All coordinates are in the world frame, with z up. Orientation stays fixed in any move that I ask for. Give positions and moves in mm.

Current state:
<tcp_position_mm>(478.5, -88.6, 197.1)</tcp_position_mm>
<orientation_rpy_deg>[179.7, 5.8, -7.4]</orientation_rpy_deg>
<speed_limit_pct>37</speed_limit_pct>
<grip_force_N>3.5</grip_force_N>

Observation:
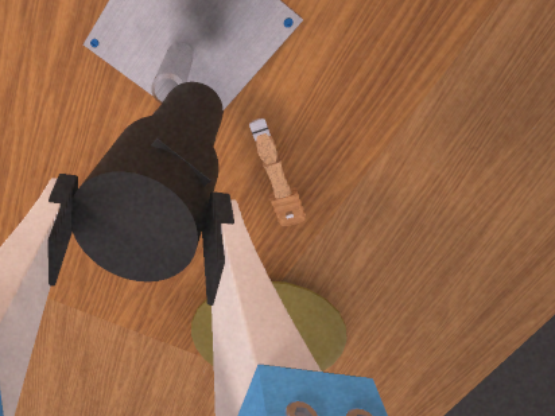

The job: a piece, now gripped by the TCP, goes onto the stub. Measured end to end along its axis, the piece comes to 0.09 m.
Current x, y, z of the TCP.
(478.5, -88.6, 197.1)
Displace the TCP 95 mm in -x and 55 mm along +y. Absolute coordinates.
(383.5, -33.6, 197.1)
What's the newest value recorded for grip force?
3.5 N
